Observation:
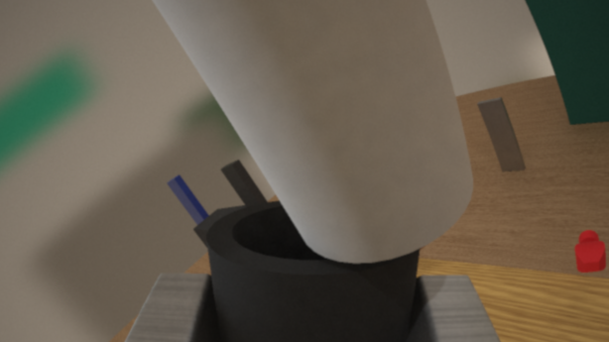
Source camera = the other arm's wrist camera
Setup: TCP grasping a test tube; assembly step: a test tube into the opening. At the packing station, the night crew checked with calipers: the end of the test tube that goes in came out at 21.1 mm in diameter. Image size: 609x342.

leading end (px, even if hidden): [384, 199]
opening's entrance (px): [313, 225]
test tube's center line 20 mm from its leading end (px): [314, 37]
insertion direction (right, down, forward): [0.02, 0.91, 0.42]
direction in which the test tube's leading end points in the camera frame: [0.43, 0.65, 0.63]
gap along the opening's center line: 5.3 mm
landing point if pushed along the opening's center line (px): [382, 241]
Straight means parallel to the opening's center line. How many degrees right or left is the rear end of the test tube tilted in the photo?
22° left.
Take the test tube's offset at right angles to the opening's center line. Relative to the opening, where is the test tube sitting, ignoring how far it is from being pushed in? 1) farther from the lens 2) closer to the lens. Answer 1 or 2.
2
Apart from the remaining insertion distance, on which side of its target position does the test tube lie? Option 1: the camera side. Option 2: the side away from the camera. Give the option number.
1
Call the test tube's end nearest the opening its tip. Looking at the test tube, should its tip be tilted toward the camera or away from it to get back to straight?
toward
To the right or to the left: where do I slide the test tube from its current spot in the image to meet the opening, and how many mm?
To the left, 8.8 mm
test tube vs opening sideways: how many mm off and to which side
8.8 mm, right
